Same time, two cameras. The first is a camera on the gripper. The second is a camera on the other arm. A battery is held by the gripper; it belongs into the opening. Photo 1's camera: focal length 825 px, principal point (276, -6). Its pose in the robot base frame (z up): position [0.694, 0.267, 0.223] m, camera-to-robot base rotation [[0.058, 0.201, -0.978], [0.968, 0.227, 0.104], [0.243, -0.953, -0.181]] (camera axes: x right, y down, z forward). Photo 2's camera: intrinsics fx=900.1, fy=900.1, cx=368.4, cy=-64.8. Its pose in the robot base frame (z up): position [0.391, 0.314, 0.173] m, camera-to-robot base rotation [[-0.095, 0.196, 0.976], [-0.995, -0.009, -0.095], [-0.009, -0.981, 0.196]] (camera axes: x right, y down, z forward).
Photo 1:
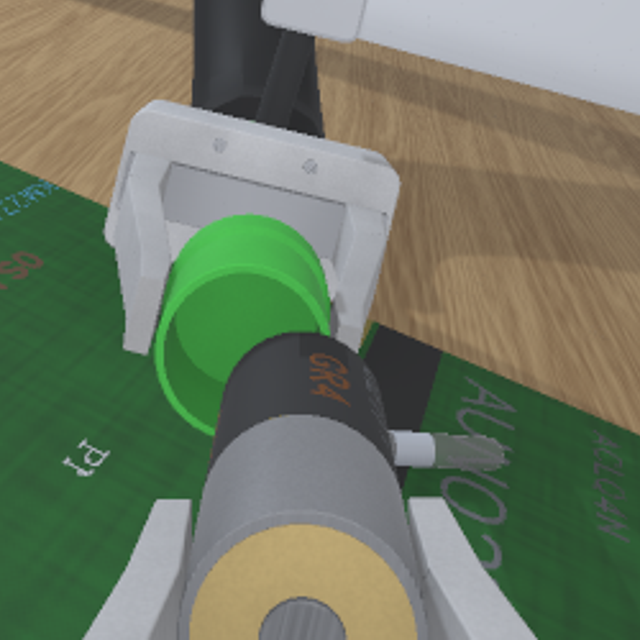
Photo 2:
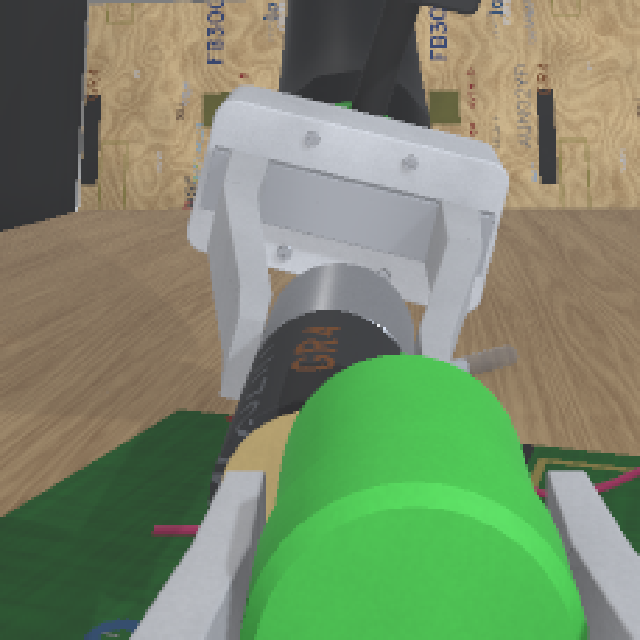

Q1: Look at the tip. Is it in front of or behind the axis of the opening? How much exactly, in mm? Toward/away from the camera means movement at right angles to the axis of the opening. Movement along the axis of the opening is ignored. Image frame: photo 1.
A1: Behind, 11 mm

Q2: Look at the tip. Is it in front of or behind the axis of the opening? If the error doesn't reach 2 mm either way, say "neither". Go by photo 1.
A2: Behind

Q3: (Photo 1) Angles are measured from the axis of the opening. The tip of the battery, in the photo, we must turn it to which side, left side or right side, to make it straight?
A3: left

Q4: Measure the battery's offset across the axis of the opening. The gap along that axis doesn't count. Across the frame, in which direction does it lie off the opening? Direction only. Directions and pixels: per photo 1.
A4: right
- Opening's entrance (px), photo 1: (243, 353)
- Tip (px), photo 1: (301, 411)
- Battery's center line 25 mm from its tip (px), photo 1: (302, 481)
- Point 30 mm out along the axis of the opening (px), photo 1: (238, 427)
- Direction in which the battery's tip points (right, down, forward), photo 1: [0.03, 0.02, 1.00]
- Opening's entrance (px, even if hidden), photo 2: (402, 473)
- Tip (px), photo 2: (312, 507)
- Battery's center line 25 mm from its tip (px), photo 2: (326, 421)
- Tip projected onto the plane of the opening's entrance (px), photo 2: (310, 521)
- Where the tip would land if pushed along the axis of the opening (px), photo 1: (301, 403)

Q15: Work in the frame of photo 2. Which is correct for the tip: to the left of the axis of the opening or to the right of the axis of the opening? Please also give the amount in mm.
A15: Left, 14 mm

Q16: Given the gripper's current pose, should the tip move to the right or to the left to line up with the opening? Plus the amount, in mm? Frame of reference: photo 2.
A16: Right, 14 mm
